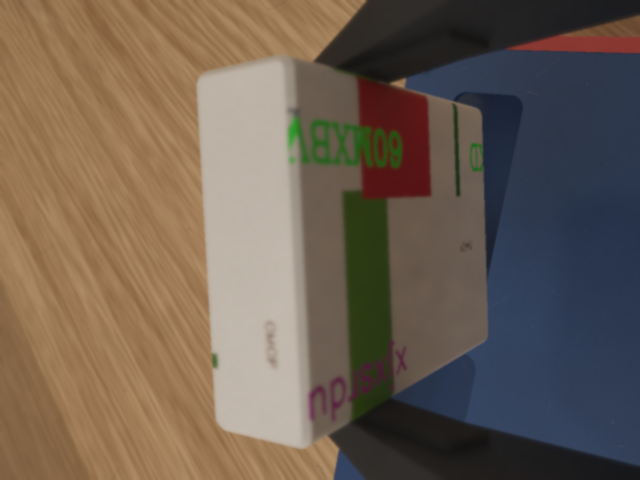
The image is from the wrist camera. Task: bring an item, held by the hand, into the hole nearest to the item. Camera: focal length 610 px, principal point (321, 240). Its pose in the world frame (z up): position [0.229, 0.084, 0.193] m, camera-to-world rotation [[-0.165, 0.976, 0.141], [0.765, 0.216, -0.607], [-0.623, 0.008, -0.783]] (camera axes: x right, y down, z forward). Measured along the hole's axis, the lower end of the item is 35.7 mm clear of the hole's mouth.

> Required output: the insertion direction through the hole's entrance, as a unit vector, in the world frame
[0.00, 0.00, -1.00]
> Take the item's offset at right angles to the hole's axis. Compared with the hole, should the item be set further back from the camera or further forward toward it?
Further back
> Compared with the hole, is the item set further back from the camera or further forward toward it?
Further forward
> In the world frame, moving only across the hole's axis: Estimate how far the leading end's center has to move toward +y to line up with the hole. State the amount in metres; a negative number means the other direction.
-0.0137
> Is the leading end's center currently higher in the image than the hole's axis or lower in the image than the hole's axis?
lower
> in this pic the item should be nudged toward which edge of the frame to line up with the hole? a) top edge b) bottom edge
a
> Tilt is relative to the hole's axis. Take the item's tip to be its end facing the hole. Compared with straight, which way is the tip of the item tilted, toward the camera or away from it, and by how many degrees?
Away from the camera, 4°
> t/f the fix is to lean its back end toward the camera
false
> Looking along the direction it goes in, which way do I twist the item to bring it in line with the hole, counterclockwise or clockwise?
Twist it 13° clockwise.
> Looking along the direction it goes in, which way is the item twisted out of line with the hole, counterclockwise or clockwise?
It's twisted 13° counterclockwise out of line.
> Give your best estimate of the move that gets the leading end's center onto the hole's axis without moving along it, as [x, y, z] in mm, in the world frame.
[-7.7, -13.7, 0.0]
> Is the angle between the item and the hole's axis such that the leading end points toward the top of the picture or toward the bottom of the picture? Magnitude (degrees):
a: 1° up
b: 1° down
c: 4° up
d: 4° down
c
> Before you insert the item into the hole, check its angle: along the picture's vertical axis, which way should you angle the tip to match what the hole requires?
Down
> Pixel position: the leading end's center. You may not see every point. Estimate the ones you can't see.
(448, 226)
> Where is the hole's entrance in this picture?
(469, 191)
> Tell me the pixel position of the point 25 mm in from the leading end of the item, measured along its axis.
(396, 234)
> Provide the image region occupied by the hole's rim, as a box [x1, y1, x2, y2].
[418, 90, 525, 295]
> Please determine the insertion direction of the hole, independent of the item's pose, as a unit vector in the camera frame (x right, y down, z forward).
[0.62, -0.01, 0.78]
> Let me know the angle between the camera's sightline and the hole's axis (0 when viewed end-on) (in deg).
25
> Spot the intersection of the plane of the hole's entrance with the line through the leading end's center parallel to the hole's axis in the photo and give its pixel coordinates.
(509, 228)
